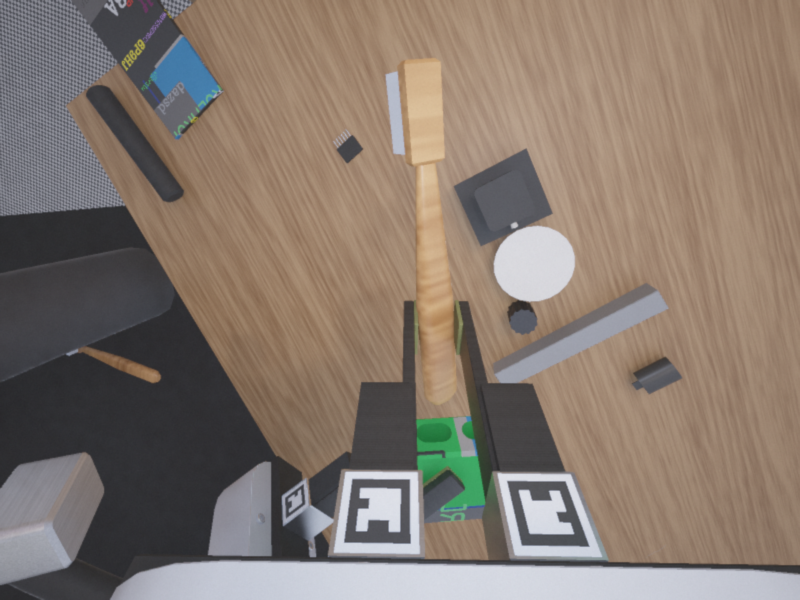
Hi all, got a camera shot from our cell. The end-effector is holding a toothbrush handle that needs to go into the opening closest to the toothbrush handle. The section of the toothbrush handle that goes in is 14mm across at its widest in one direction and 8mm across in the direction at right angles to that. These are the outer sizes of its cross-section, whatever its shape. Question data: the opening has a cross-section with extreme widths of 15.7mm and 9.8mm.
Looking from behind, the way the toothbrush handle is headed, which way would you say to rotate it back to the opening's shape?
Clockwise.
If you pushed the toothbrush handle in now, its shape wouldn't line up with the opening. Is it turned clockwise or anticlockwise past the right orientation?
It's turned anticlockwise past it.
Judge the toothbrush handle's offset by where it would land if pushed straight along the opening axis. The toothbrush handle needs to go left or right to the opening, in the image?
Left
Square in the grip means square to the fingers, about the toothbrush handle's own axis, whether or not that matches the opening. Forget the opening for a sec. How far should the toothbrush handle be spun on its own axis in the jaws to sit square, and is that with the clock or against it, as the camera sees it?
29 degrees with the clock
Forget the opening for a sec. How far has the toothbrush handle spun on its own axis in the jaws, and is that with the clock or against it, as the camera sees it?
29 degrees against the clock
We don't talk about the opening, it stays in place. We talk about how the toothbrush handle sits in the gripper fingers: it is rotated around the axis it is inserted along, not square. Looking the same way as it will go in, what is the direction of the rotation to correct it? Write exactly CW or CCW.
CW
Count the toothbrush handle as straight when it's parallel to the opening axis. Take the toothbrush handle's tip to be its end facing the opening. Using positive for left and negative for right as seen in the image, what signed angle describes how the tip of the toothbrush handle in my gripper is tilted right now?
-7°
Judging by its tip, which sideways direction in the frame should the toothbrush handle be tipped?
Left
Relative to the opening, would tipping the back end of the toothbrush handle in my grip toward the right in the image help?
Yes
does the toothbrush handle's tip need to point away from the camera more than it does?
yes
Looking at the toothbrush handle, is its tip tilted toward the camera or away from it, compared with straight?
toward
